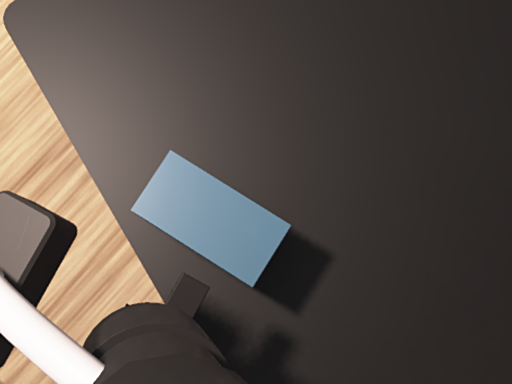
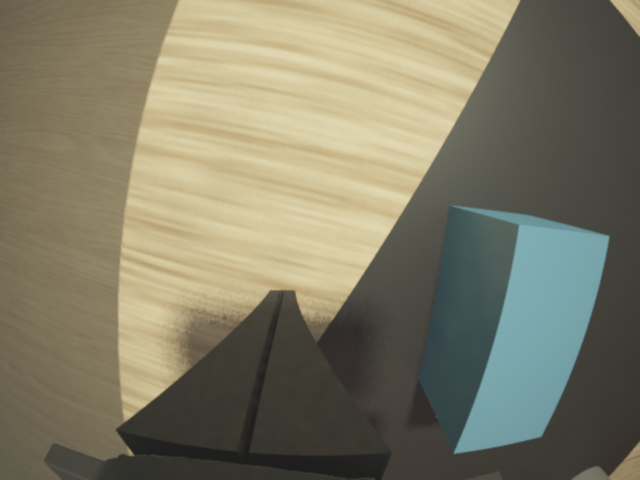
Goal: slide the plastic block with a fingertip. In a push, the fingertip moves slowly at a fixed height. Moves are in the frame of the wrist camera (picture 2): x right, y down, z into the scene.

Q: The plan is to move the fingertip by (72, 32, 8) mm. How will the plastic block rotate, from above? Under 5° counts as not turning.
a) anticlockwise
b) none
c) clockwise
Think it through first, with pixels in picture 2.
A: The push goes from (283, 305) to (465, 372).
In picture 2, it goes mostly right.
The center of mass is at (503, 323). Projected to the push's height, it's at (489, 312).
The push's line passes below the center of mass.
Pushing right, below the center of mass, turns it counterclockwise.
Answer: a

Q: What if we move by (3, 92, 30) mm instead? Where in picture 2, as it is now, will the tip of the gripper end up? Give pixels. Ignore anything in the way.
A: (302, 464)
